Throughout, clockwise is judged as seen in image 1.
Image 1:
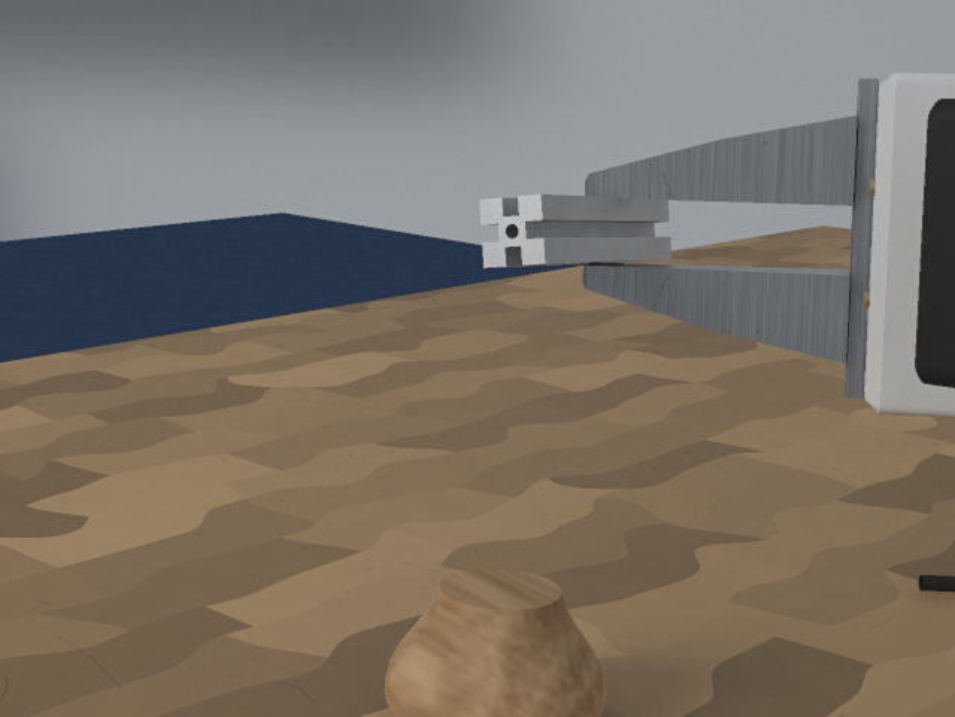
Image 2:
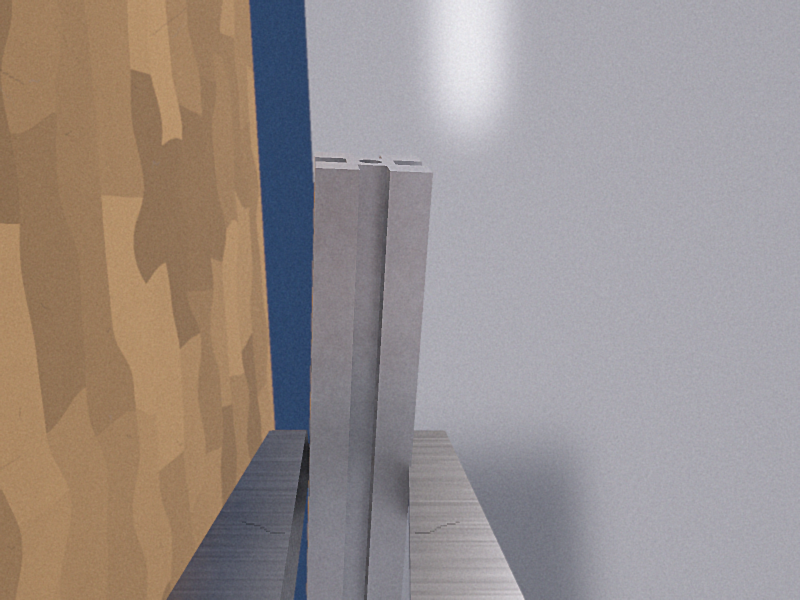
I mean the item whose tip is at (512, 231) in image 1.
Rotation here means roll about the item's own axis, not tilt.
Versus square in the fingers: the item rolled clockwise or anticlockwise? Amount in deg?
7 deg anticlockwise
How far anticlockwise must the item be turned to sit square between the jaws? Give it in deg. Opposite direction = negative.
-7
